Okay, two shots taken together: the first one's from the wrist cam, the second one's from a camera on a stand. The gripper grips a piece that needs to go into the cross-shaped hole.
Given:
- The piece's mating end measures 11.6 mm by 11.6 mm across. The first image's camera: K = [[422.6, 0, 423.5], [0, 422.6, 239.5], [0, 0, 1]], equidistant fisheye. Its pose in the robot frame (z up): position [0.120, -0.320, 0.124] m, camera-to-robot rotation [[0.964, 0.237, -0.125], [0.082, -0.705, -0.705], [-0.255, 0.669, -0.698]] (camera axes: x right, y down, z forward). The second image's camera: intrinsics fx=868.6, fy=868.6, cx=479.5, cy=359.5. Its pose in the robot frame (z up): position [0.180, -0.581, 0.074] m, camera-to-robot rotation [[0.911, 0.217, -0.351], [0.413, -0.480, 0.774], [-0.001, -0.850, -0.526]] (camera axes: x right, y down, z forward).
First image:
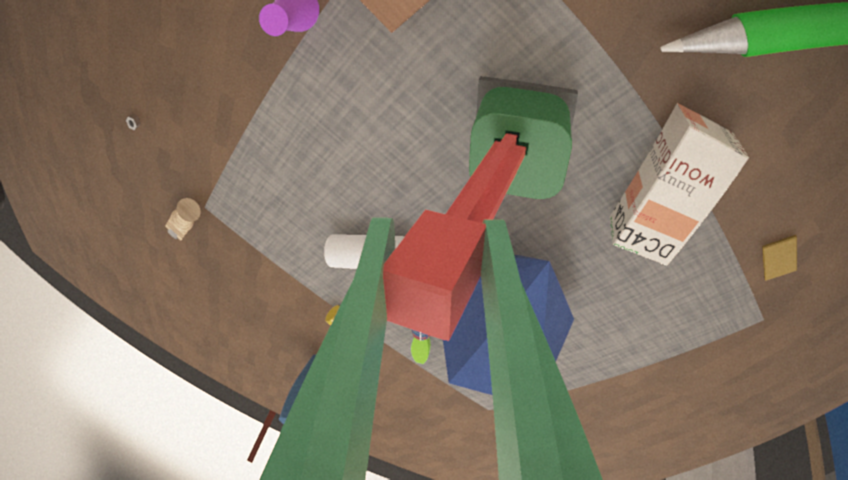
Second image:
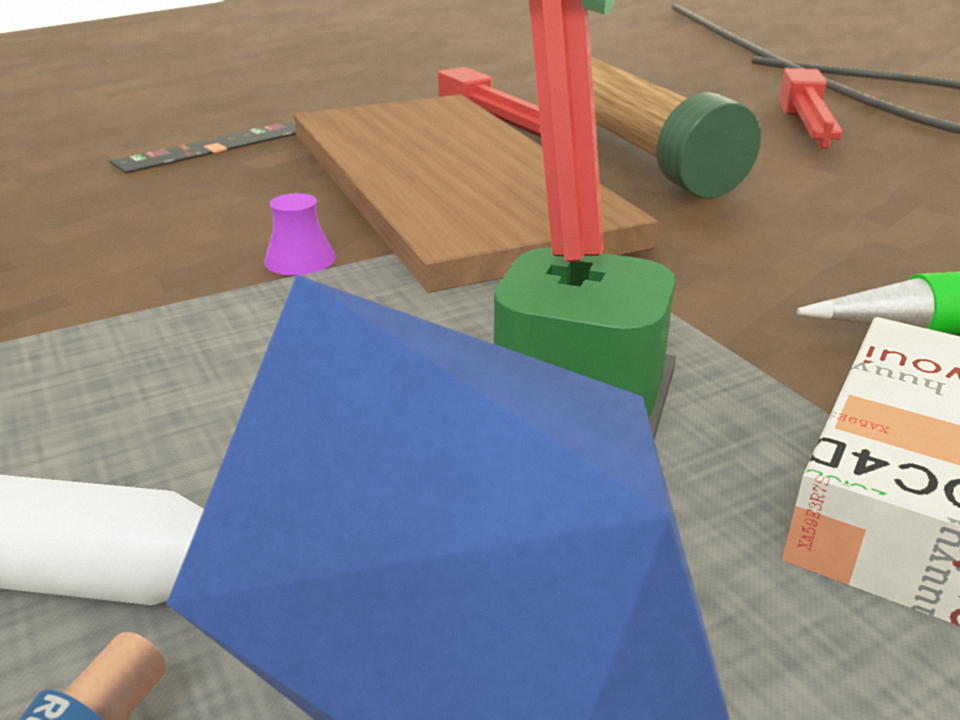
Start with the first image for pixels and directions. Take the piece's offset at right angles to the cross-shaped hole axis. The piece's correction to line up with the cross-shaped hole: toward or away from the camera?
Away
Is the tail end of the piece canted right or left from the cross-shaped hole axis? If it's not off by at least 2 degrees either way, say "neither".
Left
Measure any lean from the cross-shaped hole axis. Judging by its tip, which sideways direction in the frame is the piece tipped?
Right
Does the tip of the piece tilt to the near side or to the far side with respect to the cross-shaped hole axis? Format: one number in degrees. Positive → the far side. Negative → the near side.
4
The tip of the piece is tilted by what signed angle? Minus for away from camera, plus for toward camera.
-4°
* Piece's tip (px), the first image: (510, 148)
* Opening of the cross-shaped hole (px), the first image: (510, 146)
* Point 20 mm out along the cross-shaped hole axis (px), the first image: (505, 175)
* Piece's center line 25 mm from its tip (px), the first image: (491, 179)
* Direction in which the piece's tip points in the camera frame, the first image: [0.40, -0.58, 0.71]
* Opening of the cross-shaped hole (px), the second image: (575, 272)
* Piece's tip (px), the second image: (578, 254)
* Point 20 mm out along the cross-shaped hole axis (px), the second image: (580, 192)
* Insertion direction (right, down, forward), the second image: [0.00, 0.85, 0.53]
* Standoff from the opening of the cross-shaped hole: 0.0039 m
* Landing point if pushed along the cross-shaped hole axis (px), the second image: (577, 269)
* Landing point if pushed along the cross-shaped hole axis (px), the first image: (511, 142)
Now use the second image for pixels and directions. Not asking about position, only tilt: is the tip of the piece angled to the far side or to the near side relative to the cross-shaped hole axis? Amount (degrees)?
6 degrees to the near side
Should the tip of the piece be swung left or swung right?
It should be swung left.
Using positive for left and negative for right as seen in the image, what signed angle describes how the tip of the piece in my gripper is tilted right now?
-8°
